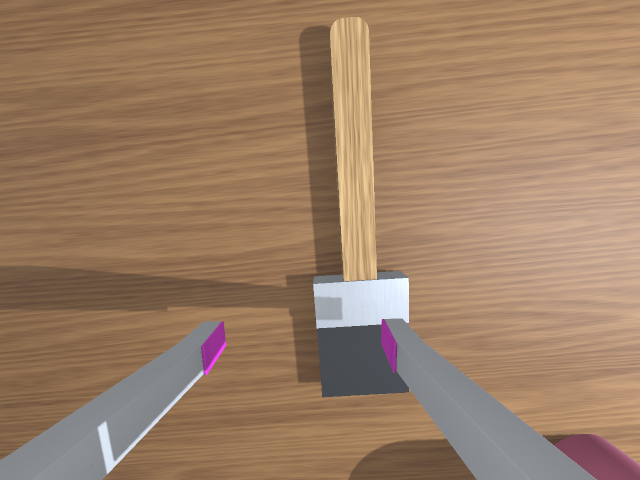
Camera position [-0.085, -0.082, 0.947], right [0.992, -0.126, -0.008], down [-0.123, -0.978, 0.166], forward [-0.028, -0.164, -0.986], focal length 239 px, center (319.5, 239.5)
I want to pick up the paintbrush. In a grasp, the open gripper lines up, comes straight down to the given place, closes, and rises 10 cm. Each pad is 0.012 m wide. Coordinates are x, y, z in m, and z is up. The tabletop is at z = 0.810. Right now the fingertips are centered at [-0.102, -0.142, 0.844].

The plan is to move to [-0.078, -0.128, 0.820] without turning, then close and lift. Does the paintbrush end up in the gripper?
Yes

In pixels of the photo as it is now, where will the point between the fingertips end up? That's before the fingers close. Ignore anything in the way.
[346, 282]

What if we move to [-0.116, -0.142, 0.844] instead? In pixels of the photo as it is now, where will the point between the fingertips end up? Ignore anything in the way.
[273, 335]

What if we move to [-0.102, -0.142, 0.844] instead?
[303, 332]

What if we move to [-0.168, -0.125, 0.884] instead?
[65, 379]

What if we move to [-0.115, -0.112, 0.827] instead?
[272, 264]
